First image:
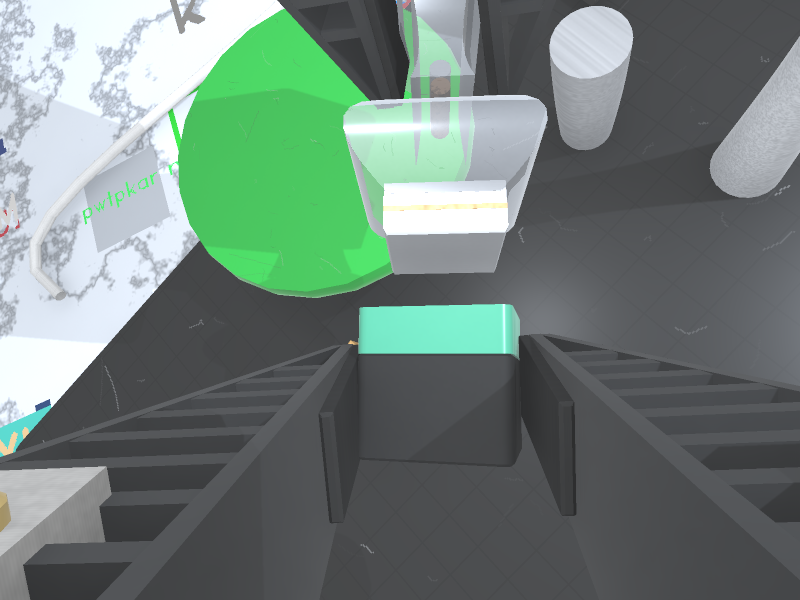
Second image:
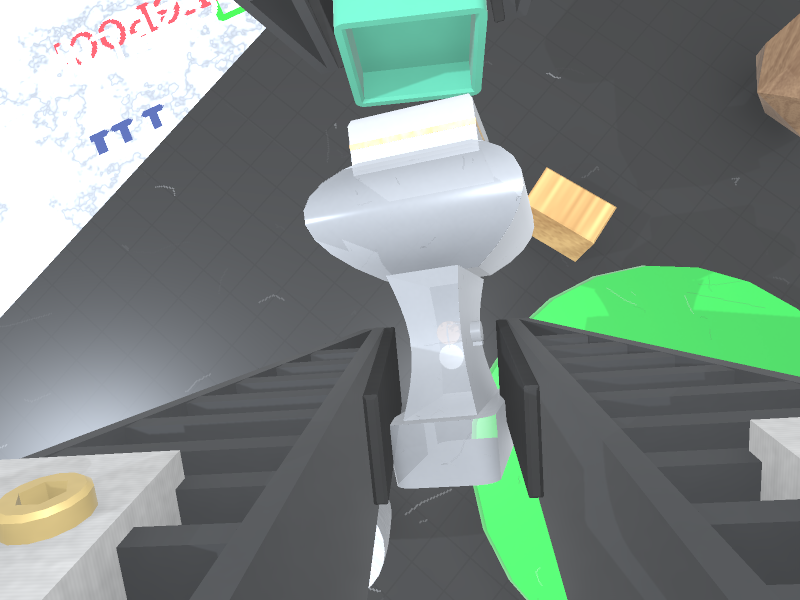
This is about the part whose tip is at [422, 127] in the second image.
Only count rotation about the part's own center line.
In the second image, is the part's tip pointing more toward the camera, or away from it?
Away

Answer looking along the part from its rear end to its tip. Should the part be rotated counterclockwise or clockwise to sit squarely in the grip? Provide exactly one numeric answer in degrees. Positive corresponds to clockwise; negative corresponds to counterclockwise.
11

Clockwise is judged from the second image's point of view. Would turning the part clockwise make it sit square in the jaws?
Yes

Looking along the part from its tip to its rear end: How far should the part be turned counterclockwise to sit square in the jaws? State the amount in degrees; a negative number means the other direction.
11

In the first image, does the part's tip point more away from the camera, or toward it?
Toward
